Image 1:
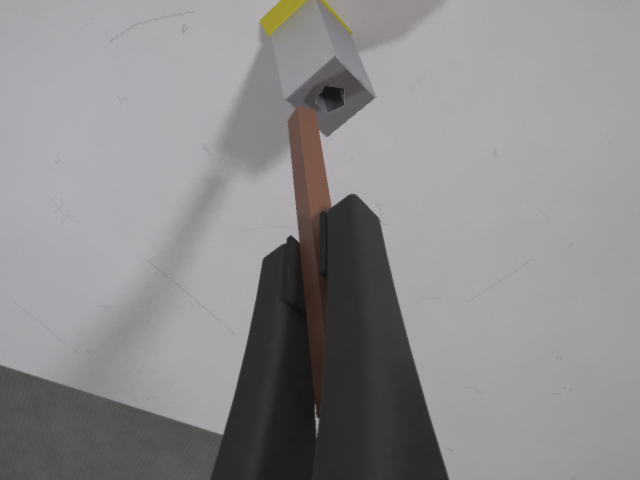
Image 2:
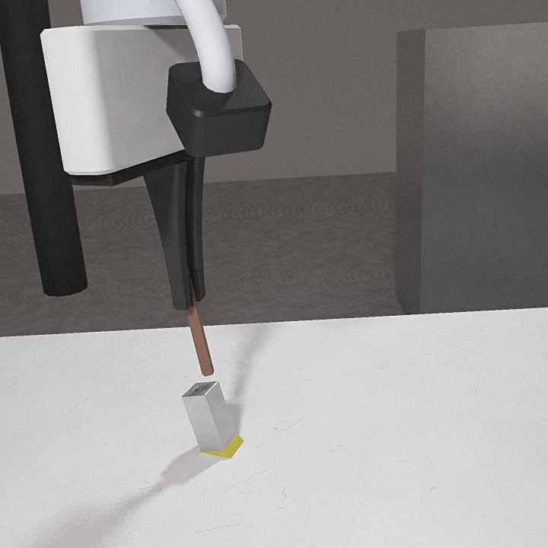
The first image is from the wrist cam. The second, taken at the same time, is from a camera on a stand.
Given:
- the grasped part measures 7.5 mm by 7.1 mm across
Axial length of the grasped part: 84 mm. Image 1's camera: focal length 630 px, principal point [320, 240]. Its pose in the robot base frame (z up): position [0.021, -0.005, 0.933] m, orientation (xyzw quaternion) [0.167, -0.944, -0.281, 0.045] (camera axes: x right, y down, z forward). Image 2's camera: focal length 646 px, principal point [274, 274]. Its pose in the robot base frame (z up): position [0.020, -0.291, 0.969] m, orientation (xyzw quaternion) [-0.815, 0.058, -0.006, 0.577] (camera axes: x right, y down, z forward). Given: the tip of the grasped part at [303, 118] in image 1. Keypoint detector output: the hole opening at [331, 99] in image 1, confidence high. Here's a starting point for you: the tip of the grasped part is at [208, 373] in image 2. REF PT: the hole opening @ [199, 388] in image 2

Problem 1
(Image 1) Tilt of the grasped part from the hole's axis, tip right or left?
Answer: right
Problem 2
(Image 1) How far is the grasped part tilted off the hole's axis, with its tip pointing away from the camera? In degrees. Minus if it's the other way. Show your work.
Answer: If it were straight, the grasped part would be seen about 34° from end-on
It's seen about 31° from end-on
Its tail end leans 34 - 31 = 3° closer to the camera, so its tip points farther from the camera
Answer: 3
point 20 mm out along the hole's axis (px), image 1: [346, 144]
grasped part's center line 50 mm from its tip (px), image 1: [321, 256]
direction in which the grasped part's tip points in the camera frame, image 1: [-0.09, -0.66, 0.75]
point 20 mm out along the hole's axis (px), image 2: [189, 357]
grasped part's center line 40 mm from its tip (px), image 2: [192, 311]
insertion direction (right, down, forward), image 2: [0.28, 0.93, 0.23]
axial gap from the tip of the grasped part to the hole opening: 5.7 mm
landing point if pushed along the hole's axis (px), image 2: [211, 382]
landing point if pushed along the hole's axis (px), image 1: [300, 106]
